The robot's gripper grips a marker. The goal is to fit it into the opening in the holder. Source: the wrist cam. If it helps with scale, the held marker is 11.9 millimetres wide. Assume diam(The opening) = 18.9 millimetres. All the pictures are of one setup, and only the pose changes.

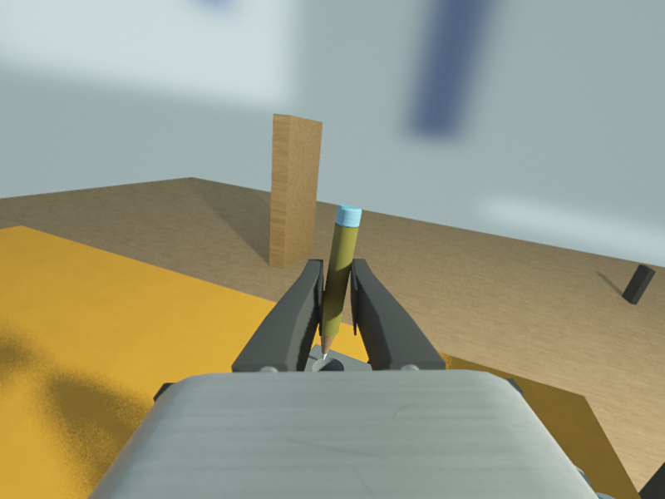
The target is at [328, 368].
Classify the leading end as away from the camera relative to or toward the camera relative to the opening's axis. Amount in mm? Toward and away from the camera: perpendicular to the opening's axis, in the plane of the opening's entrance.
5 mm away
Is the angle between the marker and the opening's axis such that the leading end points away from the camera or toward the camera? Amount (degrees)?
0°
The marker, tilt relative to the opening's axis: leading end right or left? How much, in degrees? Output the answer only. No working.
6° left
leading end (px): [323, 359]
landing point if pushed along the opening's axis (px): [323, 362]
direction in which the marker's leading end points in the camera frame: [-0.16, 0.92, 0.35]

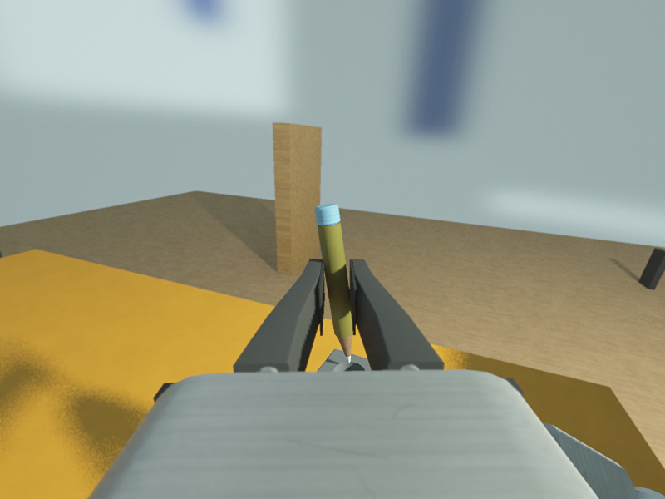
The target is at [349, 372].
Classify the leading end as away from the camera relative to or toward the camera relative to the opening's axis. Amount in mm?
5 mm away
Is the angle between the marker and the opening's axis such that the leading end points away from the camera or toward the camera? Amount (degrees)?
2° toward
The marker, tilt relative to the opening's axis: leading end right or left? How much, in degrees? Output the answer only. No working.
7° right
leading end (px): [349, 362]
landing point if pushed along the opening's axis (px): [349, 367]
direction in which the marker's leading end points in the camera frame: [0.13, 0.94, 0.30]

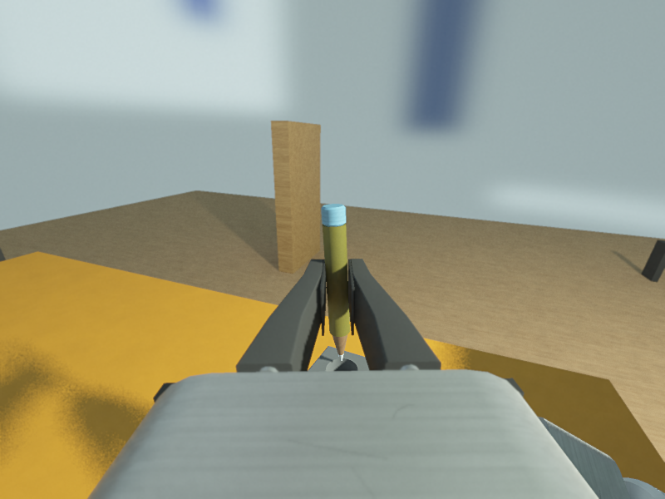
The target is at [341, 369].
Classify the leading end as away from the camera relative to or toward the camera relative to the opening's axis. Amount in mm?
5 mm away
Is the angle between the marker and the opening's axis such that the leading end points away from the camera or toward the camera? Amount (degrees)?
0°
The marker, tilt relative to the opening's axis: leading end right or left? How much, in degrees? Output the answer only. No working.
1° right
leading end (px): [341, 360]
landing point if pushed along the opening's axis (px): [341, 363]
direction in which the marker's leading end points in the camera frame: [0.05, 0.93, 0.35]

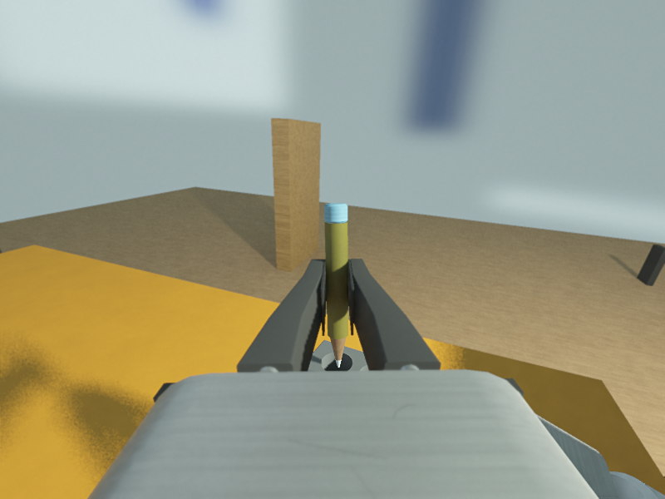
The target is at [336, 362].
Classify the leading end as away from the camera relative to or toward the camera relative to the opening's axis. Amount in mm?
5 mm toward
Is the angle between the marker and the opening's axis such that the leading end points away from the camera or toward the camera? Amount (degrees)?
7° toward
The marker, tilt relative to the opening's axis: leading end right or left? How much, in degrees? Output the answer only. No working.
0°
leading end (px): [338, 366]
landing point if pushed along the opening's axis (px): [338, 368]
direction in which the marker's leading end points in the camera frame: [0.02, 0.97, 0.24]

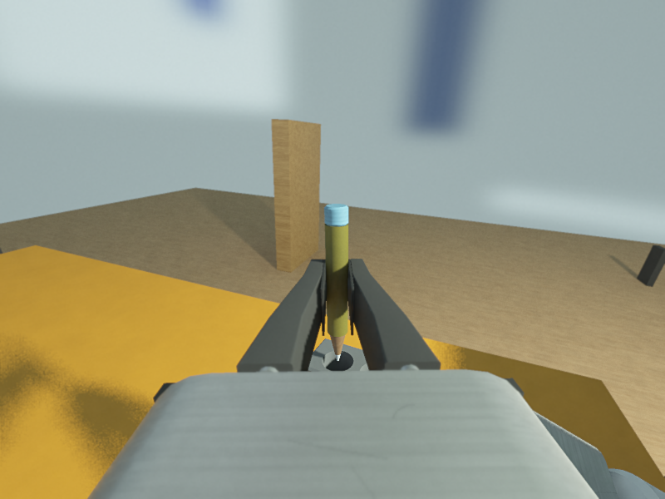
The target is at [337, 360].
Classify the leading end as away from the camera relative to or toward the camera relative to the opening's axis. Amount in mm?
0 mm
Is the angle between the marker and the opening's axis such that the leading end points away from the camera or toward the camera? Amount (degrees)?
0°
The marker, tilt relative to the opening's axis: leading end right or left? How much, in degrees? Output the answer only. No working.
0°
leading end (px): [337, 360]
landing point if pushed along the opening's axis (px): [337, 360]
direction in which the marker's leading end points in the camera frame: [0.01, 0.94, 0.35]

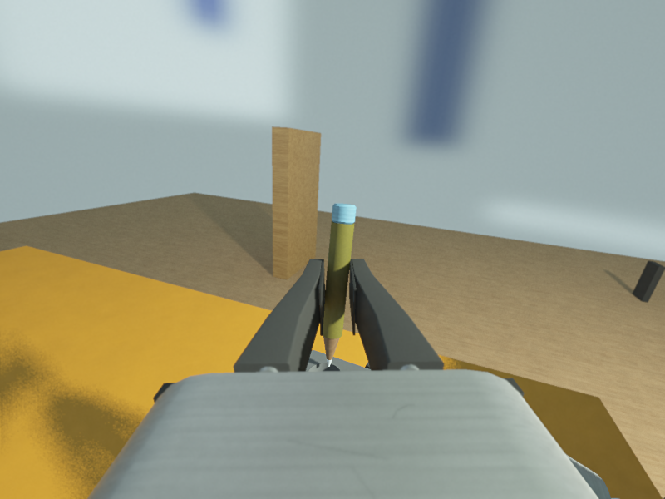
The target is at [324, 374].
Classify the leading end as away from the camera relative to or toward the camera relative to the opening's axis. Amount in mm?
5 mm away
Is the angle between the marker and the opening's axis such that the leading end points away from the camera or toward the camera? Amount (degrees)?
5° toward
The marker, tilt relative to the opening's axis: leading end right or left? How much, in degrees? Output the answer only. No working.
5° left
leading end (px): [328, 366]
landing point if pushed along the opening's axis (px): [328, 367]
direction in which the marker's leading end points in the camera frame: [-0.09, 0.97, 0.24]

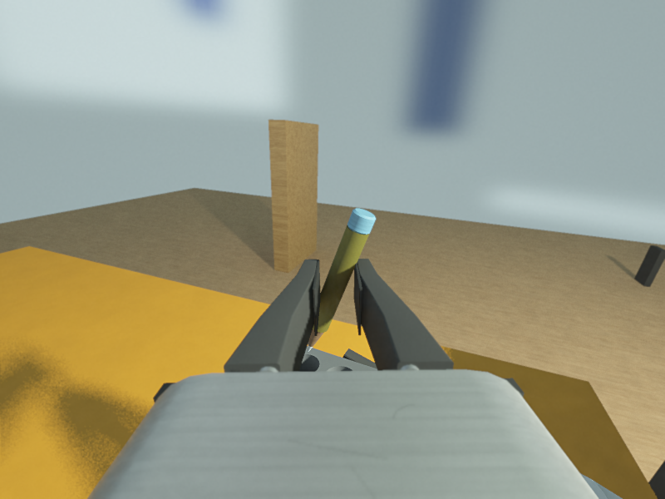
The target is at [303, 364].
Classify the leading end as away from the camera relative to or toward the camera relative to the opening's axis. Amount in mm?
4 mm away
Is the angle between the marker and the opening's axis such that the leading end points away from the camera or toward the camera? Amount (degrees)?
9° away
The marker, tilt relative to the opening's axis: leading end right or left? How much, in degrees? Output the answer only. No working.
19° left
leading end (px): [308, 350]
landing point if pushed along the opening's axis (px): [308, 359]
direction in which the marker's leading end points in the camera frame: [-0.33, 0.84, 0.42]

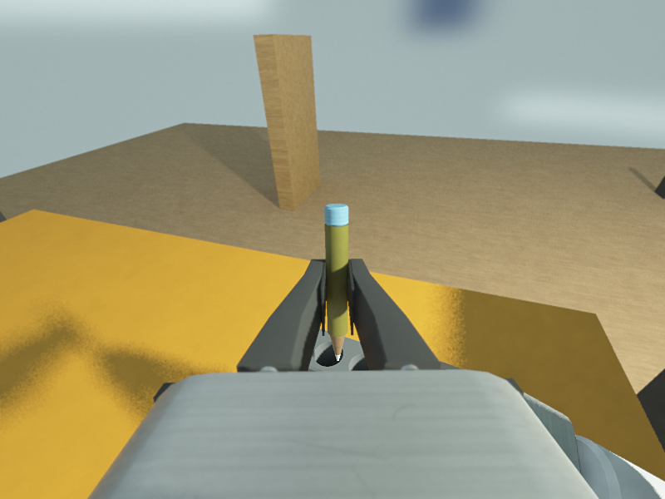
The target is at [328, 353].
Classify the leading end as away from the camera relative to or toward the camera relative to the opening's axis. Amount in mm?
9 mm toward
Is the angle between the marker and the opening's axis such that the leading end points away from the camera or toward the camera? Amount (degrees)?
13° toward
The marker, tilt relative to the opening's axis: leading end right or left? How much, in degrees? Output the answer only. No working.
6° left
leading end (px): [337, 360]
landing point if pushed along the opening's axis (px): [338, 364]
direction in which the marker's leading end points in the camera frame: [0.01, 0.94, 0.35]
